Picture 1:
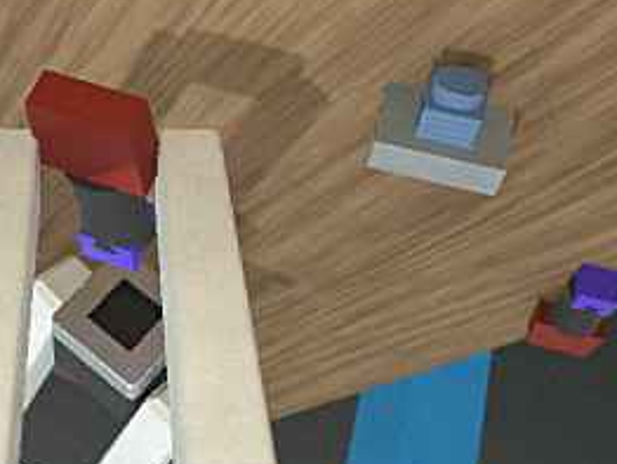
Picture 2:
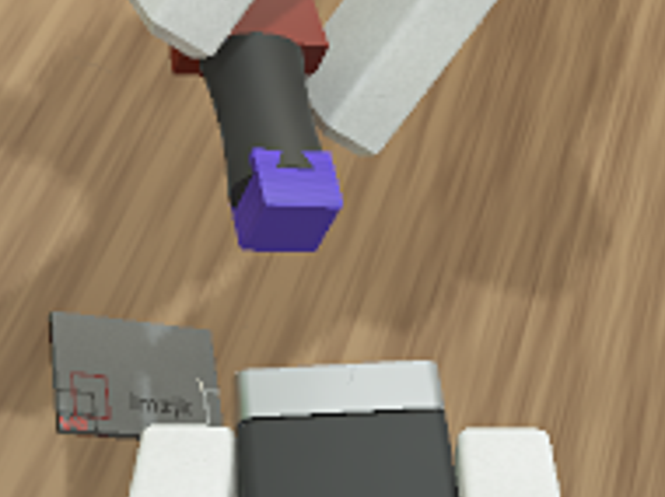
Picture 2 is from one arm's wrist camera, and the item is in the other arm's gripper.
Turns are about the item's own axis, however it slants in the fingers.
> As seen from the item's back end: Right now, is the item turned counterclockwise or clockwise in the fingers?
Clockwise
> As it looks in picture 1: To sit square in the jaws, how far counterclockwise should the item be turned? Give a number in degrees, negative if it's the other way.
+25
